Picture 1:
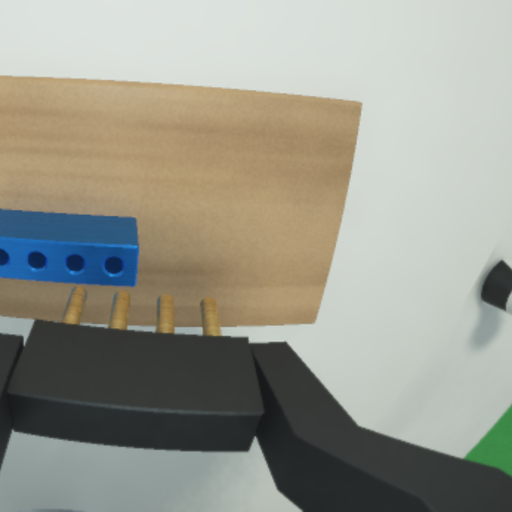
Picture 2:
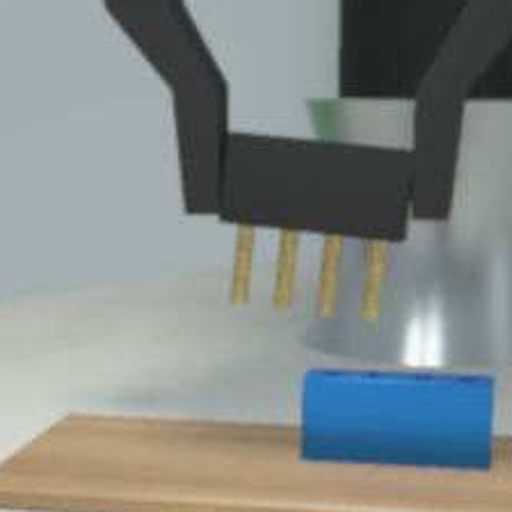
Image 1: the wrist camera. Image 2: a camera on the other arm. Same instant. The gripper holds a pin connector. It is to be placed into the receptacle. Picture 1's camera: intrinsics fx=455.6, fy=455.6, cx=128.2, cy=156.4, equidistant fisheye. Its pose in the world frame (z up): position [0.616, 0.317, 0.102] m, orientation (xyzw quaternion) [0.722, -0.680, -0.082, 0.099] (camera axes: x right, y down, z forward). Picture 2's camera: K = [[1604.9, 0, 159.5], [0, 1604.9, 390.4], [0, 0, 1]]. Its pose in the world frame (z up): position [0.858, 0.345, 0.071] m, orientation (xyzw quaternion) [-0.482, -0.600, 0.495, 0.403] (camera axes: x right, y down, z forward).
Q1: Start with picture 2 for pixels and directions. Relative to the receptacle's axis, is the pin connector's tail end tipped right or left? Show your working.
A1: Leading end at x=303, y=311
30 mm back along its center line: x=322, y=144
If it were straight, that would be at x=307, y=144
The difference has a component of 15.4 px right
At about 5.63 px/mm, that's 15.4 / 5.63 = 2.7 mm
Its tail end leans asin(2.7 / 30) = 5° that way, so its leading end points left
Answer: Right
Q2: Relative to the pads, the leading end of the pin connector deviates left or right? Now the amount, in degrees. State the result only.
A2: 5° left
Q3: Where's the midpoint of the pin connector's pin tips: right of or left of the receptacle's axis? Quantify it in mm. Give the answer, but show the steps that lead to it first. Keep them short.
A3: Leading end at x=303, y=311, receptacle at x=399, y=376
Gap along the axis ≈ 11.0 mm
Pushed straight in, it lands at x=301, y=371
Its miss has a component of 97.3 px left
Scale that way ≈ 5.55 px/mm
Offset = 97.3 / 5.55 = 17.5 mm
Answer: 17.5 mm left
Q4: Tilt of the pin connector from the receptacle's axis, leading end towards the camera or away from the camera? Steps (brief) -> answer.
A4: If it were straight, the pin connector would be seen about 82° from end-on
It's seen about 85° from end-on
Its tail end leans 85 - 82 = 3° away from the camera, so its leading end points towards the camera
Answer: Towards
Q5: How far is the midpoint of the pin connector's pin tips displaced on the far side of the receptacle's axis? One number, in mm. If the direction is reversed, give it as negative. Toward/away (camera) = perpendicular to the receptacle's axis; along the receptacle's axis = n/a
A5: 2.3
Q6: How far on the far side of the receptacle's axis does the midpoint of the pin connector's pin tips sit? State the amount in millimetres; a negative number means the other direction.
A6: 2.3
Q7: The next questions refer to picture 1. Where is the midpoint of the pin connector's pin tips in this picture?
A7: x=143, y=299
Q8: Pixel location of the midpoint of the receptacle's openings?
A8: x=55, y=263
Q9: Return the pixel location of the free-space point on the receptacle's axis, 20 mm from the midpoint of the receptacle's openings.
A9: x=40, y=318
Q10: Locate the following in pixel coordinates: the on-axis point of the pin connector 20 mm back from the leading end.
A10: x=137, y=375
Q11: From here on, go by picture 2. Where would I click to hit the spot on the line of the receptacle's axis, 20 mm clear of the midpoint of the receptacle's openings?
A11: x=402, y=265
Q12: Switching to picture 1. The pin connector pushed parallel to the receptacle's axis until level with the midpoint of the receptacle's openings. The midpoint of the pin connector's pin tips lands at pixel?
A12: x=141, y=270
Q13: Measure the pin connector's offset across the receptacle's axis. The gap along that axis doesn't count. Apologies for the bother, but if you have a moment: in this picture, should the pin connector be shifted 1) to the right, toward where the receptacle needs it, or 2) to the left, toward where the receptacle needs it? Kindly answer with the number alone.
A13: 2
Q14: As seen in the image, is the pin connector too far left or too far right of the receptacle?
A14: Too far right
